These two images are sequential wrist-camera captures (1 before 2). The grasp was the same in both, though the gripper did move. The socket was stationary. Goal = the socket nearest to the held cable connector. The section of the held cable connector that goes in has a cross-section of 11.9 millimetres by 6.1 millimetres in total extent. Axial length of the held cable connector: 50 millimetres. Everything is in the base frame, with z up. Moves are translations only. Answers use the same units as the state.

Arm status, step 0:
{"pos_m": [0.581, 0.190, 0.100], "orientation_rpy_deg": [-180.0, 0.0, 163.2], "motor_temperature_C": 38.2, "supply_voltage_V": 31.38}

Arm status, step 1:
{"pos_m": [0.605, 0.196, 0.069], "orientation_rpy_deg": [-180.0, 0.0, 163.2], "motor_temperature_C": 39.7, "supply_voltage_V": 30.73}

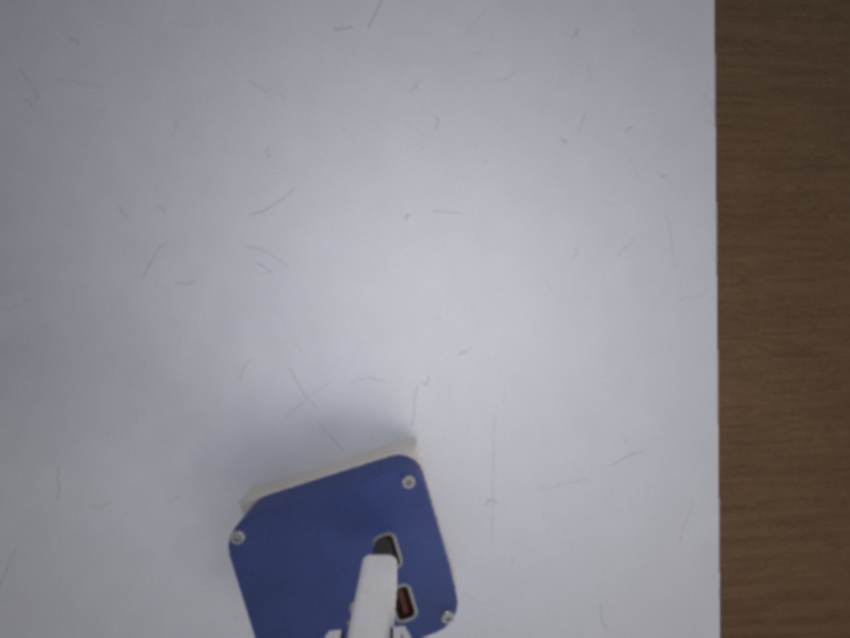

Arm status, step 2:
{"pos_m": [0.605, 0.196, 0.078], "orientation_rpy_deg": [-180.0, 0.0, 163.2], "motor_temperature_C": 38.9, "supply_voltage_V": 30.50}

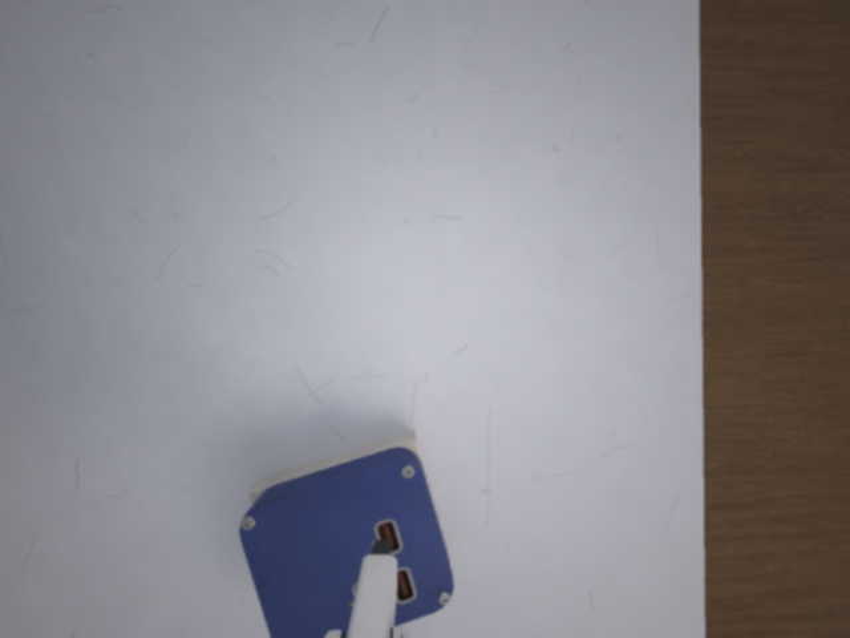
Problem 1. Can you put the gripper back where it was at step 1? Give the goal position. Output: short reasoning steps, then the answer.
Now at [0.605, 0.196, 0.078]
Move by [0.000, 0.000, -0.009]
x: 0.605 + 0.000 = 0.605
y: 0.196 + 0.000 = 0.196
z: 0.078 - 0.009 = 0.069
Answer: [0.605, 0.196, 0.069]
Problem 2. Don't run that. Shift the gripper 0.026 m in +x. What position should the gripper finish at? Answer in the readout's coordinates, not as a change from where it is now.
[0.631, 0.196, 0.078]
